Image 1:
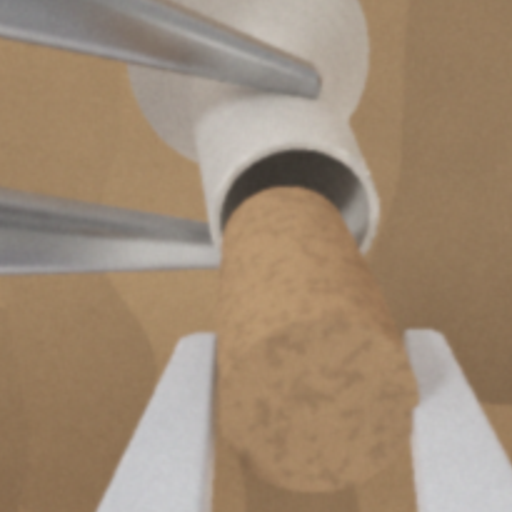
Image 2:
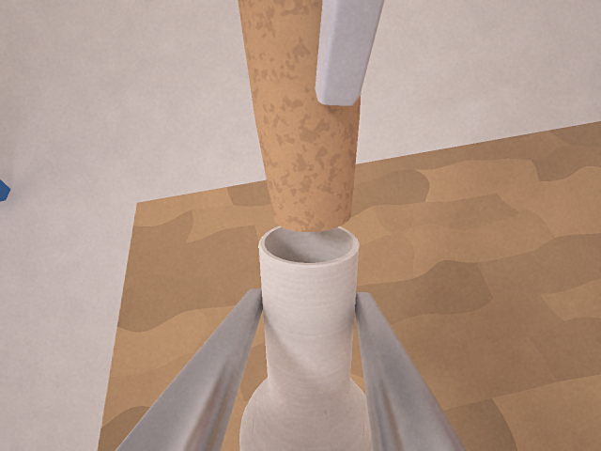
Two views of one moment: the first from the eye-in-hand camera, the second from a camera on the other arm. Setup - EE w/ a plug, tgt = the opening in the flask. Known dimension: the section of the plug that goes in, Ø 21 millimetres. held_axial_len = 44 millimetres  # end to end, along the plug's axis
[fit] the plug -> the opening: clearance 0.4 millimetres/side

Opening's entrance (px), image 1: (295, 219)
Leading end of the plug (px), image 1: (285, 246)
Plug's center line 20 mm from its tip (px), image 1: (299, 311)
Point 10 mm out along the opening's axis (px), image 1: (304, 251)
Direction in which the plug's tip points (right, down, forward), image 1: [-0.09, -0.46, 0.88]
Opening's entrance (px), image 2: (308, 240)
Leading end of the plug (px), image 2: (312, 214)
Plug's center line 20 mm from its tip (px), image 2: (307, 124)
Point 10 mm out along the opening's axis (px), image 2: (308, 202)
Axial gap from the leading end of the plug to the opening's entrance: 7.9 mm
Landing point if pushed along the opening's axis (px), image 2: (312, 244)
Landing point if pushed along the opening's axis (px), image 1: (279, 221)
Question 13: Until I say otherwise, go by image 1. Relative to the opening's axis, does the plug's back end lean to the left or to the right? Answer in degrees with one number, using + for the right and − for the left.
-1.1
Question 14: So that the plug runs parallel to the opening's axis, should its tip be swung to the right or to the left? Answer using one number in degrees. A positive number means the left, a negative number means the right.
1.1
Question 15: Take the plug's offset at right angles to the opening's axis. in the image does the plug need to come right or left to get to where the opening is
right
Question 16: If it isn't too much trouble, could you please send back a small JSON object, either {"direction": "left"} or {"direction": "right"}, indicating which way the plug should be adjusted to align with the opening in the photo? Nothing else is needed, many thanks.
{"direction": "right"}
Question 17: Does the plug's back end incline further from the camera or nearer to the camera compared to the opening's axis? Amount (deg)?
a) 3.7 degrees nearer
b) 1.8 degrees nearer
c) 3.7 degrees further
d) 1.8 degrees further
a
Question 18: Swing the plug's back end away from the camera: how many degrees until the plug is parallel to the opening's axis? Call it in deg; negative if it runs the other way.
3.7
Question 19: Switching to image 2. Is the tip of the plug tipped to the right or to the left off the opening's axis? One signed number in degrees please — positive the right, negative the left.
2.8
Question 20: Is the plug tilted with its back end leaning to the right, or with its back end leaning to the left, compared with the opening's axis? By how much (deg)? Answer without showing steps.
Left, 2.8 degrees
